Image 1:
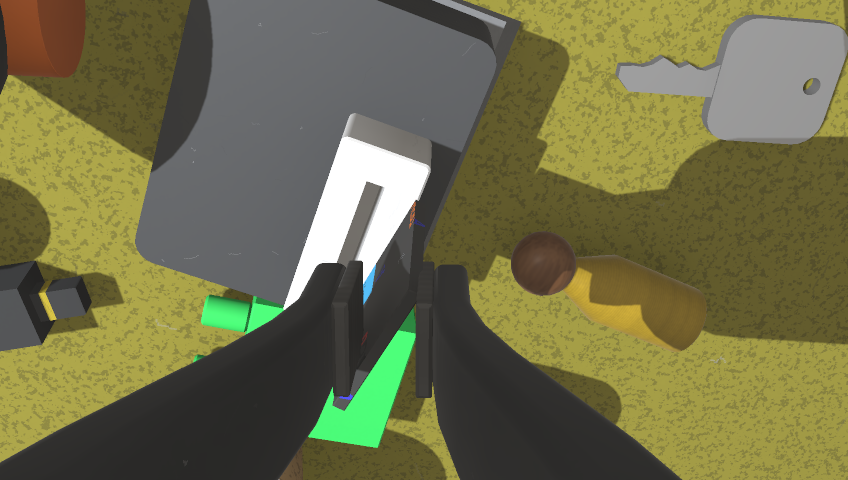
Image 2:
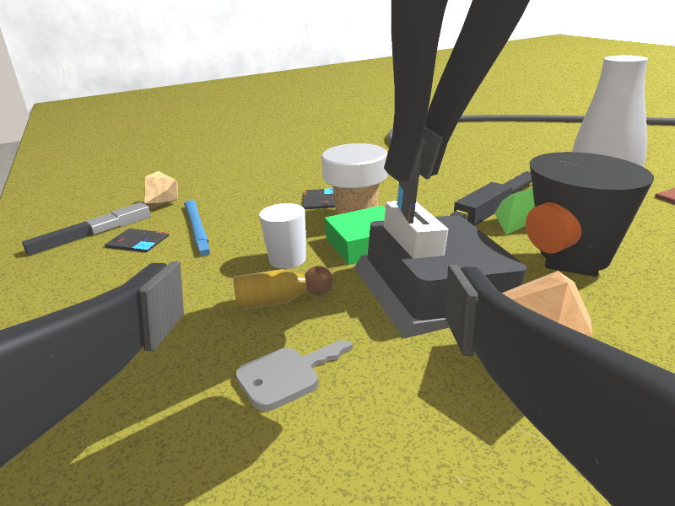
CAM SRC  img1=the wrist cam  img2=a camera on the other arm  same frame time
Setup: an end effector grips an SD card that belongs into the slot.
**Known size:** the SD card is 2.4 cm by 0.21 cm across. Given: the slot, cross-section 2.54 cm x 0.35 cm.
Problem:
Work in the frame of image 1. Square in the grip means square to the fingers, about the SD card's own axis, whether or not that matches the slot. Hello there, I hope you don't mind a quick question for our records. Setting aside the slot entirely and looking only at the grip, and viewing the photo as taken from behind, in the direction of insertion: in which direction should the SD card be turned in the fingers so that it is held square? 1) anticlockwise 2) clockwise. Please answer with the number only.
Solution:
1
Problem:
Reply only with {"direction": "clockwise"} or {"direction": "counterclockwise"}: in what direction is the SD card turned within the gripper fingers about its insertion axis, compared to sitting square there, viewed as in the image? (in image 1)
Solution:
{"direction": "clockwise"}
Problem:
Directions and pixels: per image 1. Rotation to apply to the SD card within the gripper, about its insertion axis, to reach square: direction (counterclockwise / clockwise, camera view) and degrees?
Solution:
counterclockwise, 30°
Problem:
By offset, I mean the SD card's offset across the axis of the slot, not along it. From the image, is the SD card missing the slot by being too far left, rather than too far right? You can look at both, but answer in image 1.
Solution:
No
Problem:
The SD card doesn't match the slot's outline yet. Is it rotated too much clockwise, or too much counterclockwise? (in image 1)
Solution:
It's rotated too much clockwise.
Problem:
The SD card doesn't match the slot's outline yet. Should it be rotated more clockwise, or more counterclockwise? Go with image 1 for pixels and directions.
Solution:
It should be rotated more counterclockwise.
